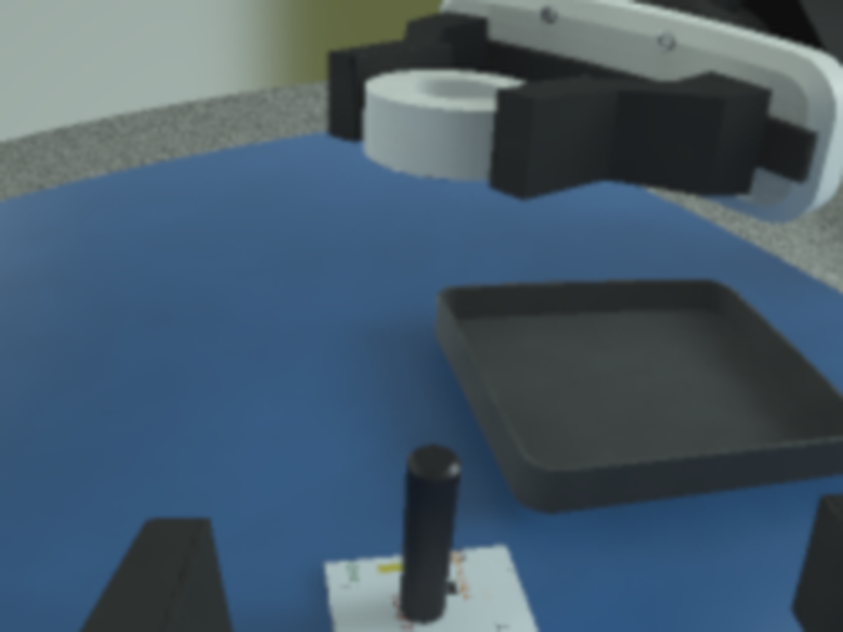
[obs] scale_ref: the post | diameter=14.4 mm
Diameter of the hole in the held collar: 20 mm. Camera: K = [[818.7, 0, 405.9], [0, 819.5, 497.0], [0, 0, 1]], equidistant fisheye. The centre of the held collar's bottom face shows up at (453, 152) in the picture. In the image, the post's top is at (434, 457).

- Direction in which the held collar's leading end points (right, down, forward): [-0.04, 0.75, 0.66]
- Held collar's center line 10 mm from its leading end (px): (456, 107)
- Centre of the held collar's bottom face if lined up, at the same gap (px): (456, 154)
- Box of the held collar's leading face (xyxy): [364, 129, 542, 181]
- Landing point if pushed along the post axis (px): (432, 455)
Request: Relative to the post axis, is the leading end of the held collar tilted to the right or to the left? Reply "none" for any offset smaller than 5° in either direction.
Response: none
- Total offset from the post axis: 1.1 mm
